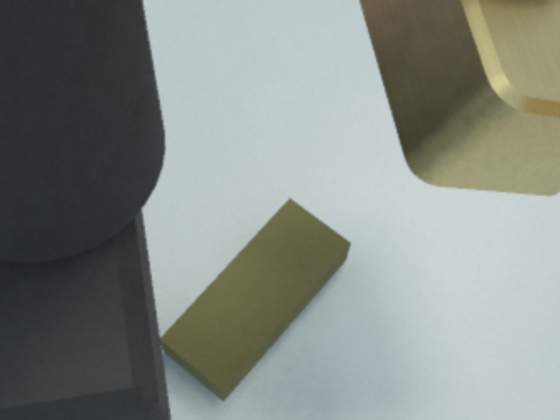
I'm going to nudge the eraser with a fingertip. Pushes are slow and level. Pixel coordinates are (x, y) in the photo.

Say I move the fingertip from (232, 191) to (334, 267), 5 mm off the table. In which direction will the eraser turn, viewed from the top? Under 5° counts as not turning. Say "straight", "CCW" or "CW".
CW
